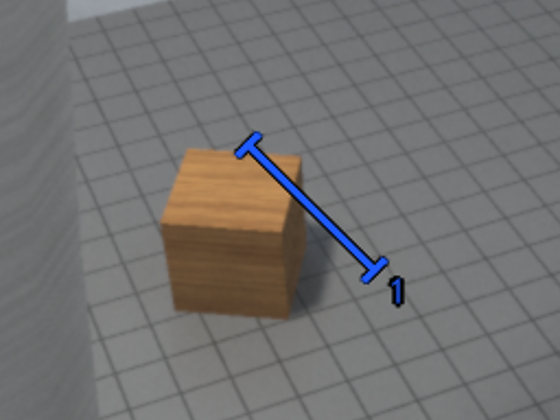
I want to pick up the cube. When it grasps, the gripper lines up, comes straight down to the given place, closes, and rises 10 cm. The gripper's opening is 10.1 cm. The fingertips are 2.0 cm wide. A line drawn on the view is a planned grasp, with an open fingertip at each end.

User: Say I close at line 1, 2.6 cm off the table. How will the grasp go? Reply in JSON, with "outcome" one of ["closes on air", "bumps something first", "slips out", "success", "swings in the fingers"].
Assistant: {"outcome": "slips out"}
